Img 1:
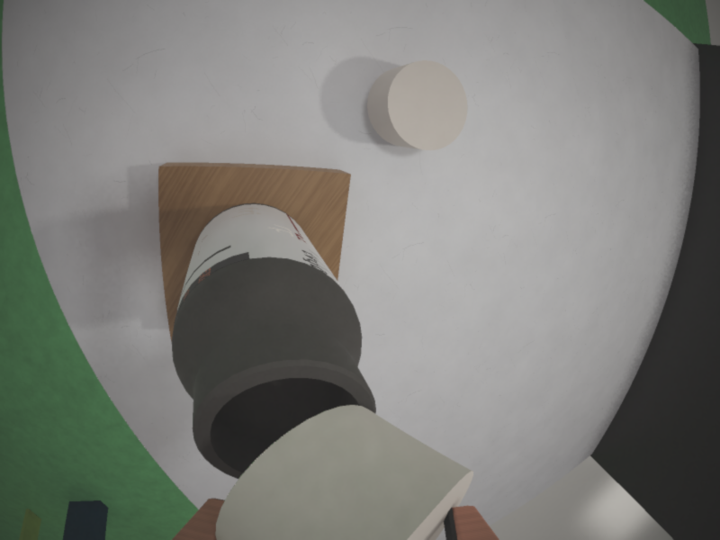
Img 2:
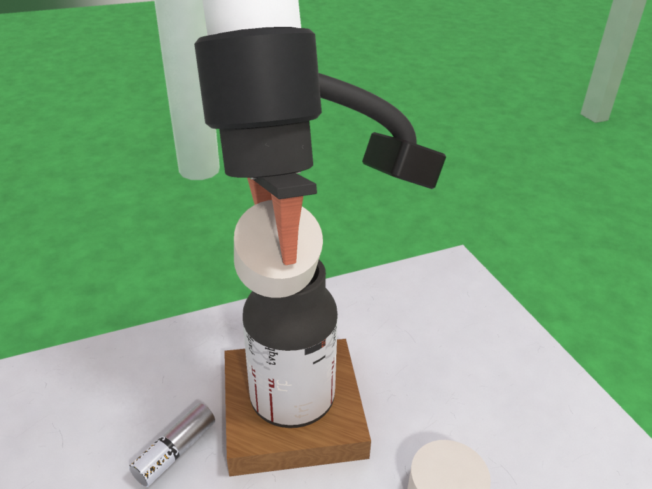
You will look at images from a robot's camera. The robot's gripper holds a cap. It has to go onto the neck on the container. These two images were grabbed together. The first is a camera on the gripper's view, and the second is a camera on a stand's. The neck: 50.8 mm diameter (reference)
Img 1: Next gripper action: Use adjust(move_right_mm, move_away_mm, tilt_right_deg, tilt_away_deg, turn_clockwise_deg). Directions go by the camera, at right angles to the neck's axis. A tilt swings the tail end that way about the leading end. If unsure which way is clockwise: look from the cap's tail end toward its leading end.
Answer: adjust(-0.7, -9.2, -27, -1, 0)
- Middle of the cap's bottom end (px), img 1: (307, 490)
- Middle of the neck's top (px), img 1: (288, 435)
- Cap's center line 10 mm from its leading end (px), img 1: (334, 514)
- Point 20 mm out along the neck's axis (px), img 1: (306, 498)
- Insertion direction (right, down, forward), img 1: [-0.34, -0.38, 0.86]
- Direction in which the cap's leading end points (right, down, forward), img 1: [-0.74, -0.28, 0.61]
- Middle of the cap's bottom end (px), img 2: (275, 259)
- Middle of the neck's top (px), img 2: (289, 271)
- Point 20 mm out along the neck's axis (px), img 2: (288, 247)
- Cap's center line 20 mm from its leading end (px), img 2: (277, 246)
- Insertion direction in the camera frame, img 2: [-0.01, 0.80, 0.60]
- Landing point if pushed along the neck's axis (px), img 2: (276, 274)
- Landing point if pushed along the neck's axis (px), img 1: (296, 454)
